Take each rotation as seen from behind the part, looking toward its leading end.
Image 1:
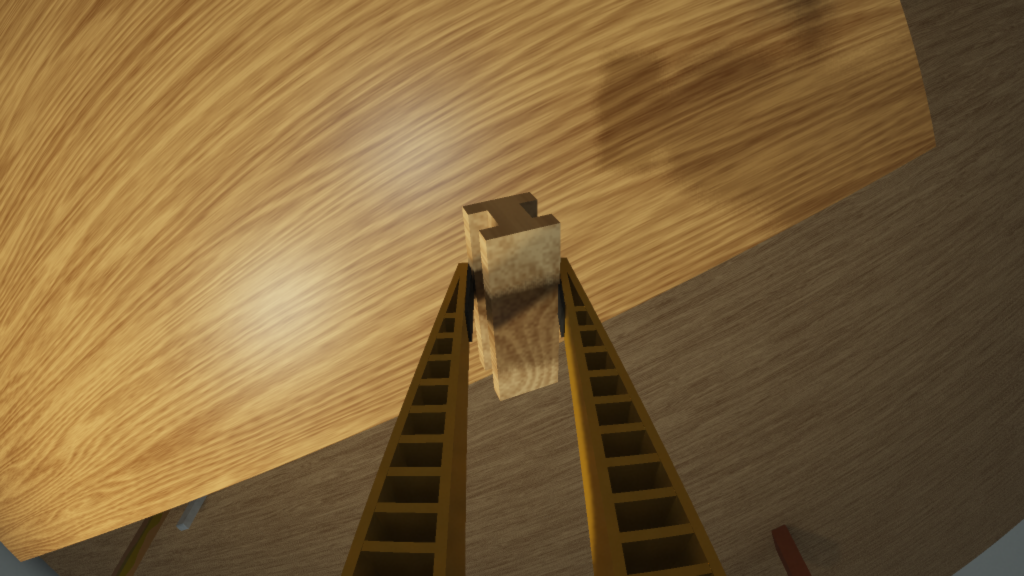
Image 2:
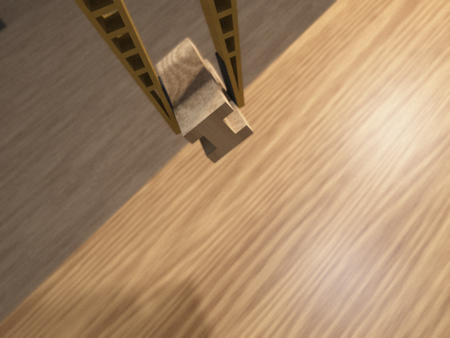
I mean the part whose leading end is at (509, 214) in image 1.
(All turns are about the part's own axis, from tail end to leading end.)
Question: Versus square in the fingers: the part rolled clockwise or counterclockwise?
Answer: clockwise
